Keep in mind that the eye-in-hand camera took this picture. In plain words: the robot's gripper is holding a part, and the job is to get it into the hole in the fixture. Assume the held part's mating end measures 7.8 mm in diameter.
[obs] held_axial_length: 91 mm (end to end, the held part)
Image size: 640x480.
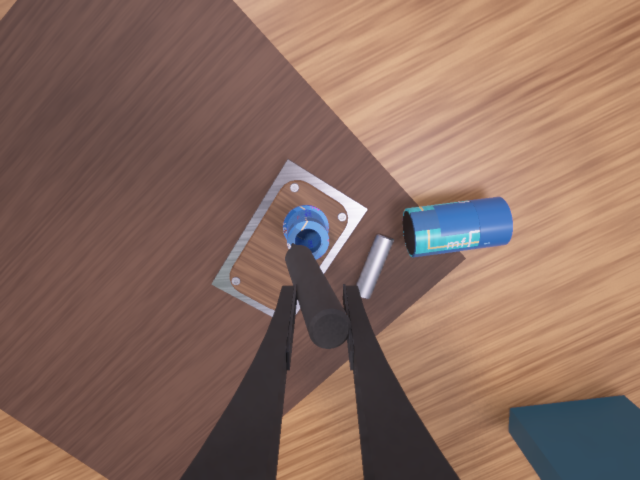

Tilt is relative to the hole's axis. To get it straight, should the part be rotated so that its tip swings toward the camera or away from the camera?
Toward the camera

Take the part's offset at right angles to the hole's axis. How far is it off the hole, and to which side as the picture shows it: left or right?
7.2 mm to the left

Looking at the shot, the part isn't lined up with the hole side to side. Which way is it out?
Left

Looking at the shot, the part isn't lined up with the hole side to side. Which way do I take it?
Right

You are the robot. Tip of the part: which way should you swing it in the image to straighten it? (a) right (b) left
a

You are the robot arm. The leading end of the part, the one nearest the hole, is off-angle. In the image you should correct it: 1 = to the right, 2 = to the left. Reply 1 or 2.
1

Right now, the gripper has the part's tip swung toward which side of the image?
Left

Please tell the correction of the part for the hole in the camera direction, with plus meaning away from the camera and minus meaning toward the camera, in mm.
+0.8 mm

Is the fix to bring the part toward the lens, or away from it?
Away from the lens, 0.8 mm.

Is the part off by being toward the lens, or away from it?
Toward the lens, 0.8 mm.
